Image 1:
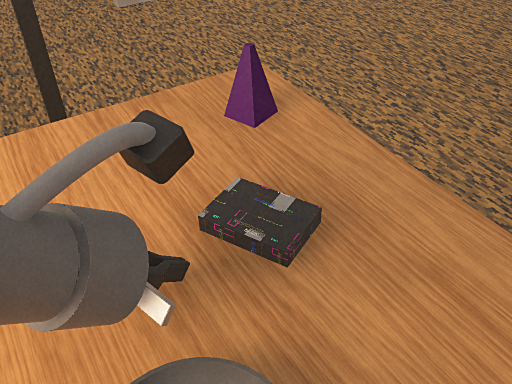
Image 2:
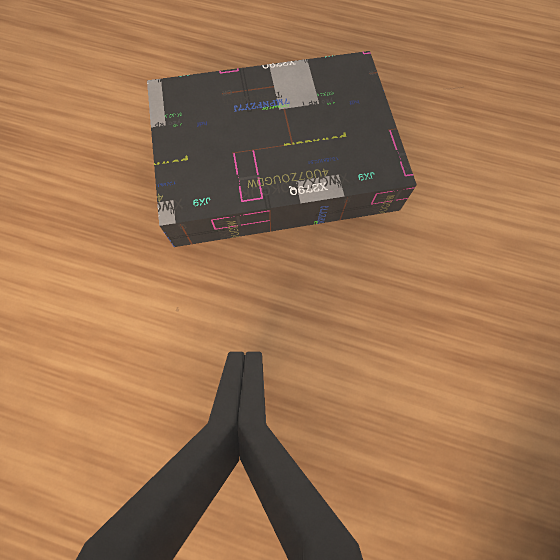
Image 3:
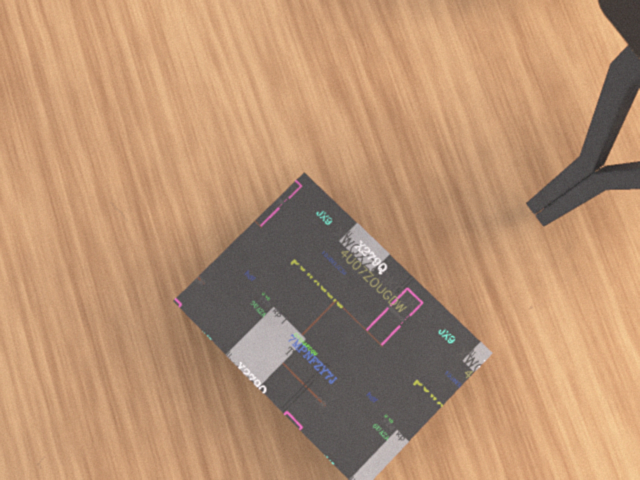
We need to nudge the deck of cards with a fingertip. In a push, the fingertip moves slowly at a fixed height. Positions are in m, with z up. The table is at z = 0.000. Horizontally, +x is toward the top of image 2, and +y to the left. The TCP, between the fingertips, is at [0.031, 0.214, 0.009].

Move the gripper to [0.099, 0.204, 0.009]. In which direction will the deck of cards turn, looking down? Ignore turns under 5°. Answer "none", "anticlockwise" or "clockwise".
none
